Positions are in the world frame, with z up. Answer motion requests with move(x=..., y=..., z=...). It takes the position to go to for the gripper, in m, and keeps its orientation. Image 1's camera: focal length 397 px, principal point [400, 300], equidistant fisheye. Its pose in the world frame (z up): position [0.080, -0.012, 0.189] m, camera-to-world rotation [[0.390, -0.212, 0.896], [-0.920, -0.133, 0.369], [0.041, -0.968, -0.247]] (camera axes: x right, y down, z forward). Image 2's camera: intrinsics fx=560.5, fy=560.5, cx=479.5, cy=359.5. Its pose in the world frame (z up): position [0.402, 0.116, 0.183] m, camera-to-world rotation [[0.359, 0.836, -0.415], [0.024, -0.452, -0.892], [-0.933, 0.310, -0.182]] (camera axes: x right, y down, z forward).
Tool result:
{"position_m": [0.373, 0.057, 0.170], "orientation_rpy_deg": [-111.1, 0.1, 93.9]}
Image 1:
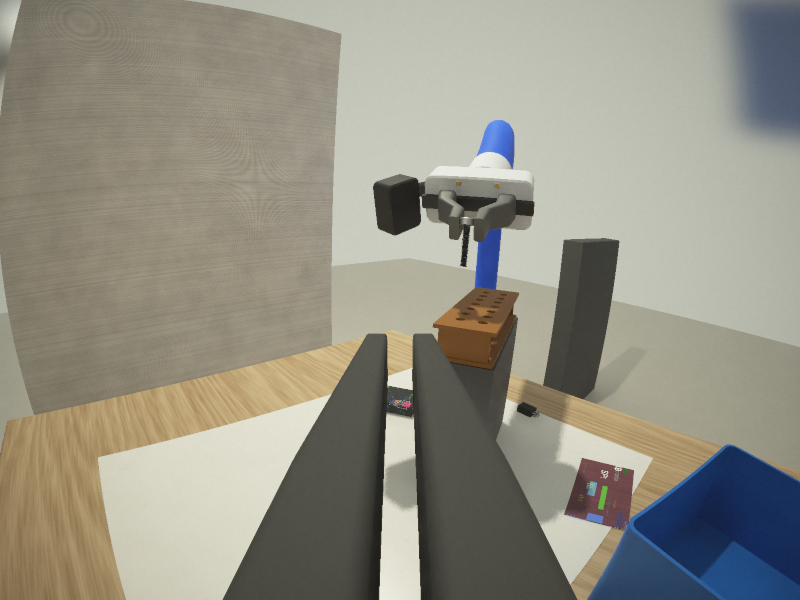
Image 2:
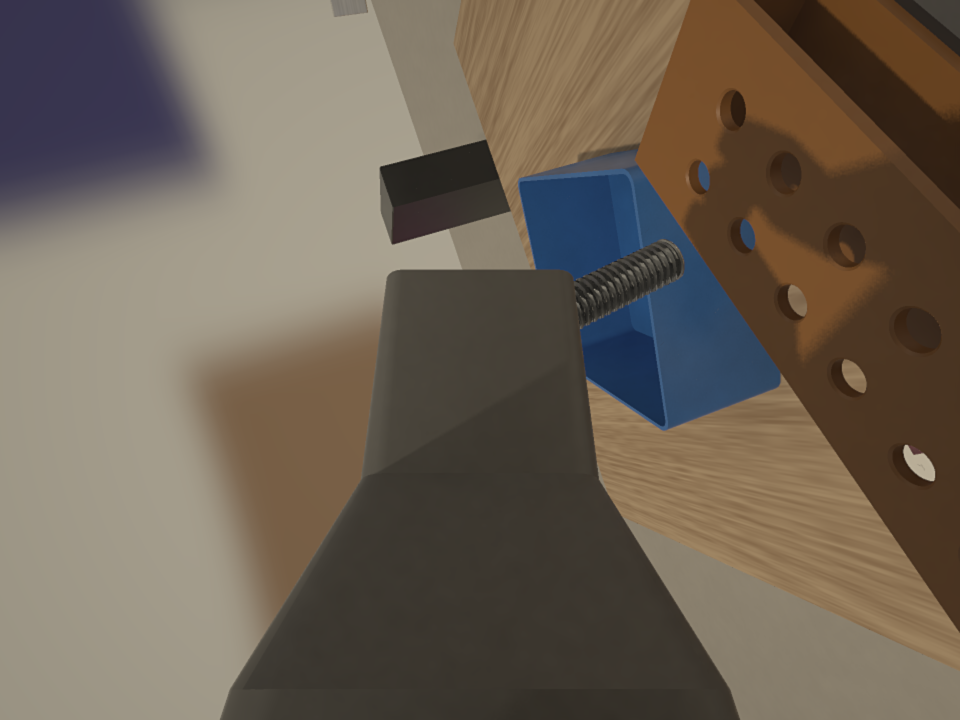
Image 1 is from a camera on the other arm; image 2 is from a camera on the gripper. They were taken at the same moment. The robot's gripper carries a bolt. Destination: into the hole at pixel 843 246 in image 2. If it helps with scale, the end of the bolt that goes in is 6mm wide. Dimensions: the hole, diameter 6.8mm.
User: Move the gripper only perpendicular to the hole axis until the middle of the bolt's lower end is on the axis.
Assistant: move(x=0.376, y=0.049, z=0.170)
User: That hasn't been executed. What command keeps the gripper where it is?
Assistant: move(x=0.373, y=0.057, z=0.170)
